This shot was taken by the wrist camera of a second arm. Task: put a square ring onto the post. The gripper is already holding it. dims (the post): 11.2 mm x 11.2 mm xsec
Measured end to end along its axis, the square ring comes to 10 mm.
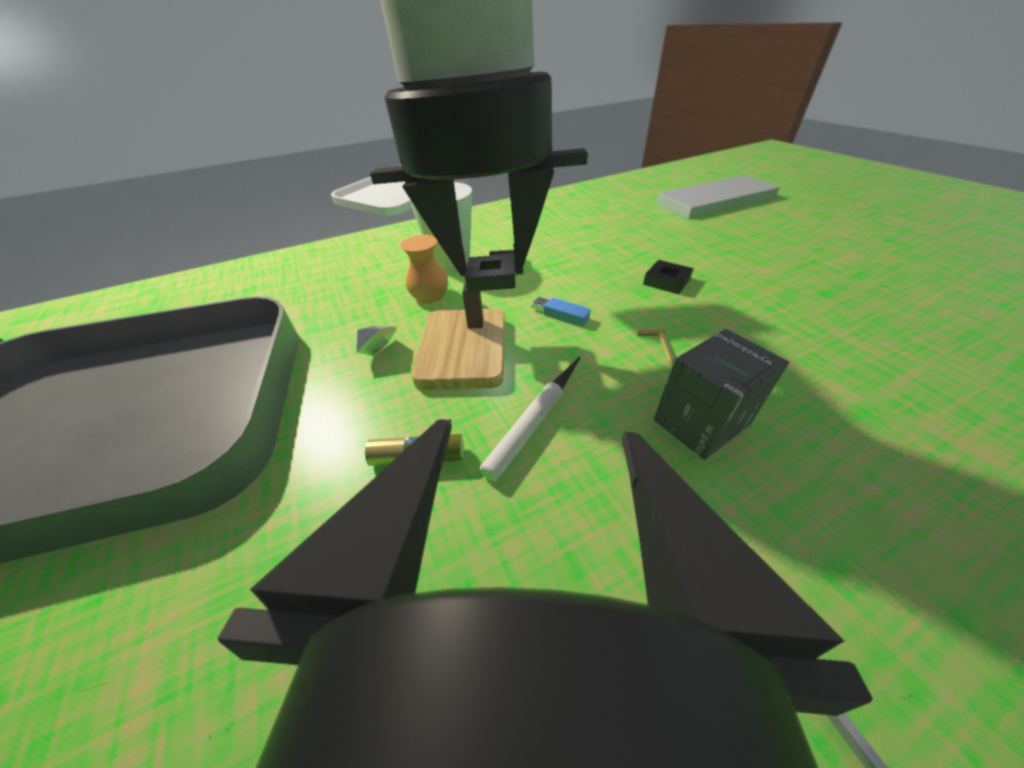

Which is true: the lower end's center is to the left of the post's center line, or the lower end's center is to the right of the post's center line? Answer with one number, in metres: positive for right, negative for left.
0.0148

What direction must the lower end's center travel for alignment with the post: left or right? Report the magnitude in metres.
0.0148 m left

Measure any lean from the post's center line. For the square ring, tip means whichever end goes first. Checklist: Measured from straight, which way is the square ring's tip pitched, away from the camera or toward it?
The tip is pitched 3° toward the camera.

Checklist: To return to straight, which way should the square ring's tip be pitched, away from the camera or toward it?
The tip should be pitched 3° away from the camera.

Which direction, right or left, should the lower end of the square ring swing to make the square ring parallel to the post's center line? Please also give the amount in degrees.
2° left

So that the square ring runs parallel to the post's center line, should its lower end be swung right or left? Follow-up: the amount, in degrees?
2° left

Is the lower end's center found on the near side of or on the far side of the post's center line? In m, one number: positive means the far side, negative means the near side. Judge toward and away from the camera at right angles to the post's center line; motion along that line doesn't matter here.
-0.0023

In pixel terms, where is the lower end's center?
(492, 279)

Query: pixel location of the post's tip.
(471, 287)

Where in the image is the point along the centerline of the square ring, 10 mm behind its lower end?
(490, 264)

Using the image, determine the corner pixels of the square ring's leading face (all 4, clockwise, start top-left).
(471, 270), (515, 267), (515, 288), (466, 292)

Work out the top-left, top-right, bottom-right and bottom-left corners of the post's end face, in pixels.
(464, 283), (478, 283), (477, 290), (463, 291)

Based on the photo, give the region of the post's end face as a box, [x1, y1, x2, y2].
[463, 283, 478, 291]

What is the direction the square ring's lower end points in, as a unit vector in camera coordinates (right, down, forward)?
[0.09, 0.75, 0.66]

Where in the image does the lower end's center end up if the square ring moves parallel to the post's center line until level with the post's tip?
(492, 286)

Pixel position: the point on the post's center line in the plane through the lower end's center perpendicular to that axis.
(470, 279)

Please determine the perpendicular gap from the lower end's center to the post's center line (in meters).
0.0149
